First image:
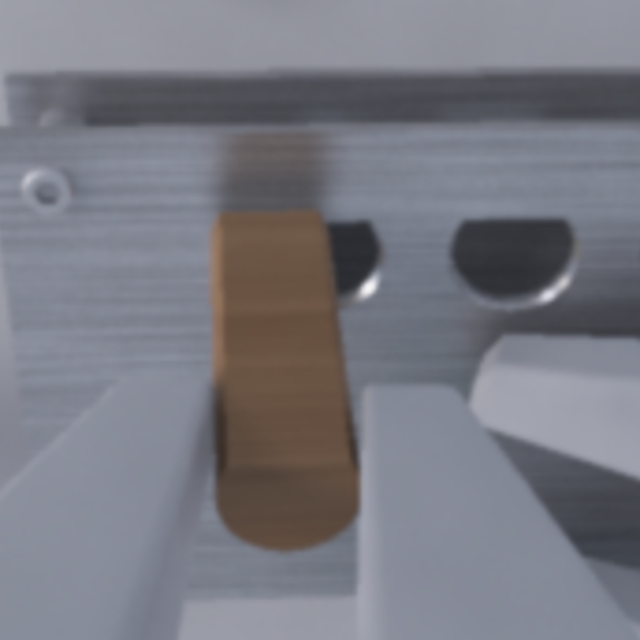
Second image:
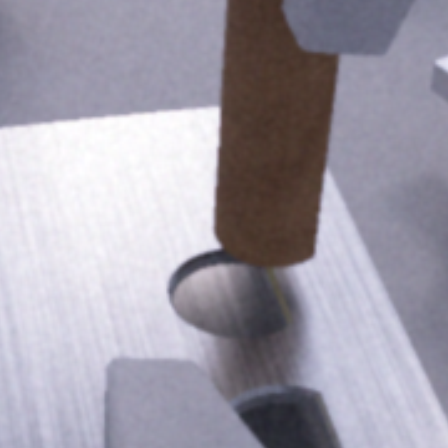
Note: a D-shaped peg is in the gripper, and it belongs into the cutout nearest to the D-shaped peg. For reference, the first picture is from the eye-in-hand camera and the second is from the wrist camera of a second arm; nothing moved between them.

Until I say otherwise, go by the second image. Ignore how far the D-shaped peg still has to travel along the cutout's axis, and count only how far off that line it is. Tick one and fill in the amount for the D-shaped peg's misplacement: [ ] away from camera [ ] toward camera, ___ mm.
Away from camera, 5.7 mm
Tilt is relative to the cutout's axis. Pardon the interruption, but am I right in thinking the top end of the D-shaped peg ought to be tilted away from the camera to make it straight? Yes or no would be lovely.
Yes
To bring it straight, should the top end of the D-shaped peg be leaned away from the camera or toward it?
Lean it 2.7 degrees away from the camera.
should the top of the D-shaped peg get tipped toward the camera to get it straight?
no
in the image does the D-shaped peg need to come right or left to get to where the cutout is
left
